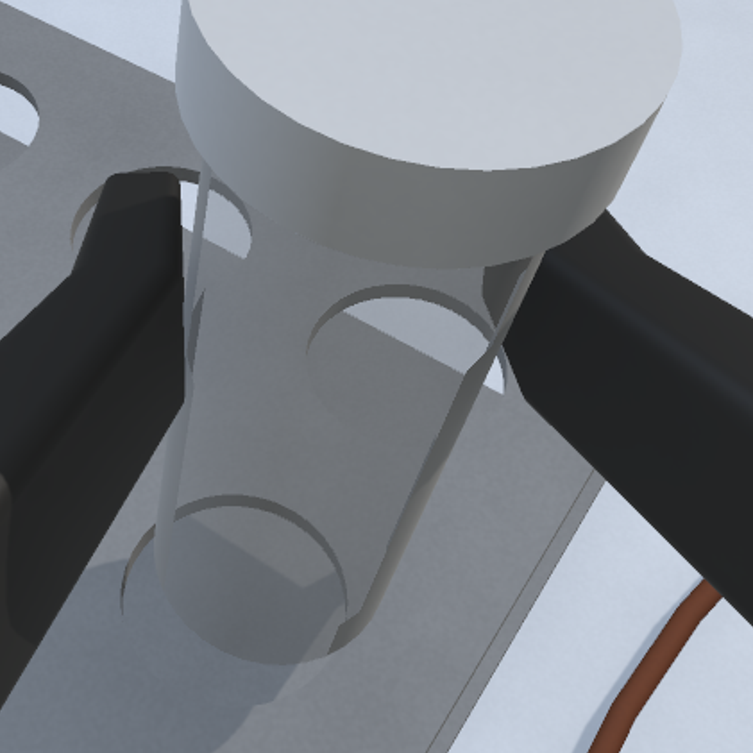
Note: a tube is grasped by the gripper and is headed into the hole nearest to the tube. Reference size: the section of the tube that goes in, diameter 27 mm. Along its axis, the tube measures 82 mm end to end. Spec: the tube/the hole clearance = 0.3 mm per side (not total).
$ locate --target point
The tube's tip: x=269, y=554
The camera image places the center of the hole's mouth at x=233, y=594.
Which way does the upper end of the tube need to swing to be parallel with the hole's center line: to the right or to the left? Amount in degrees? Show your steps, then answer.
Bottom at x=269, y=554
50 mm back along its center line: x=346, y=287
If it were straight, that would be at x=284, y=282
The difference has a component of 62.1 px to the right
At about 11.89 px/mm, that's 62.1 / 11.89 = 5.2 mm
Its upper end leans asin(5.2 / 50) = 6° that way, so its bottom points to the left
Final answer: Left, 6°
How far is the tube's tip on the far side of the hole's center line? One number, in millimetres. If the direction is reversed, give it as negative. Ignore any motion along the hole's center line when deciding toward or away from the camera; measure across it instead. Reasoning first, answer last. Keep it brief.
Bottom at x=269, y=554, hole at x=233, y=594
Gap along the axis ≈ 9.7 mm
Pushed straight in, it lands at x=267, y=591
Its miss has a component of 5.0 px further from the camera
Scale that way ≈ 7.72 px/mm
Offset = 5.0 / 7.72 = 0.6 mm
Final answer: +0.6
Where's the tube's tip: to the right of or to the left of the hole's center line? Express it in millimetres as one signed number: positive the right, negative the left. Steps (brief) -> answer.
Bottom at x=269, y=554, hole at x=233, y=594
Gap along the axis ≈ 9.7 mm
Pushed straight in, it lands at x=267, y=591
Its miss has a component of 34.1 px to the right
Scale that way ≈ 8.28 px/mm
Offset = 34.1 / 8.28 = 4.1 mm
Final answer: +4.1
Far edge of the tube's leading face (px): x=271, y=463
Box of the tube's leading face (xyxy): [165, 462, 373, 656]
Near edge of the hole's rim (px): x=229, y=706
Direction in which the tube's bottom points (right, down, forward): [-0.07, 0.63, 0.78]
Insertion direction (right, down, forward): [0.04, 0.63, 0.77]
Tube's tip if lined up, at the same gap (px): x=233, y=557
